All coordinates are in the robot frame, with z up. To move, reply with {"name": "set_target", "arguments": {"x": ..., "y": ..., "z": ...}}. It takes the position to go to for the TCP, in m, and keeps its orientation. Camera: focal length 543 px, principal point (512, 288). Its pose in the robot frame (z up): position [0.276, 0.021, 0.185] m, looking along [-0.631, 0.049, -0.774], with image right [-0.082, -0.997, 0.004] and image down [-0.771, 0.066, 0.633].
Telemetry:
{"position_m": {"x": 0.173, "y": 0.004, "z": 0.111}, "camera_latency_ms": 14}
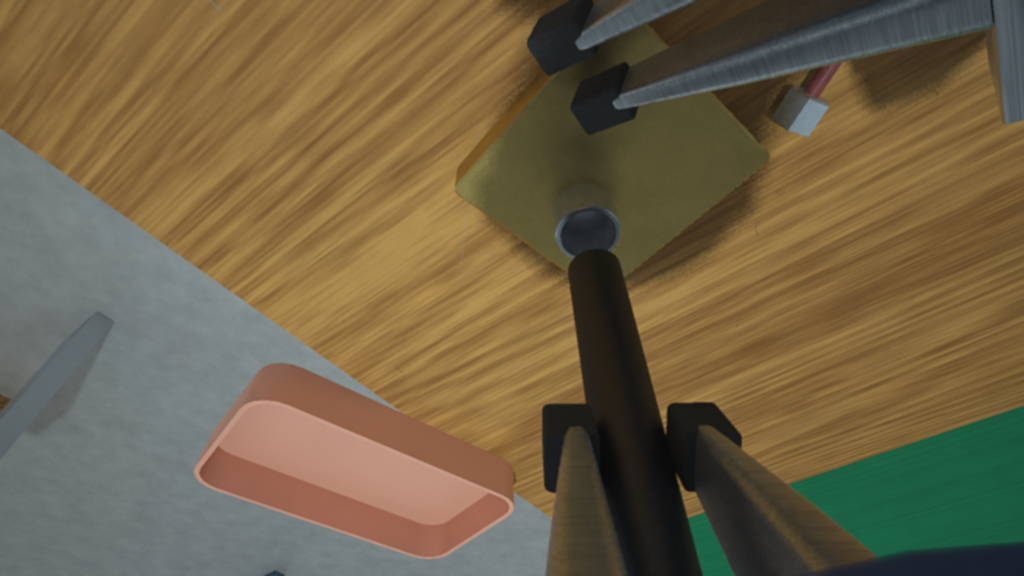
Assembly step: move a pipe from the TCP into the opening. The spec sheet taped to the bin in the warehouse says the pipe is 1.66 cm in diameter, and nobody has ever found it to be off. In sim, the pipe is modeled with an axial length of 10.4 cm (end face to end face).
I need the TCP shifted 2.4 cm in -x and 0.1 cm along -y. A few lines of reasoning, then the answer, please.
Now at {"x": 0.173, "y": 0.004, "z": 0.111}
Move by {"x": -0.024, "y": -0.001, "z": 0.000}
x: 0.173 - 0.024 = 0.149
y: 0.004 - 0.001 = 0.003
z: 0.111 + 0.000 = 0.111
Answer: {"name": "set_target", "arguments": {"x": 0.149, "y": 0.003, "z": 0.111}}
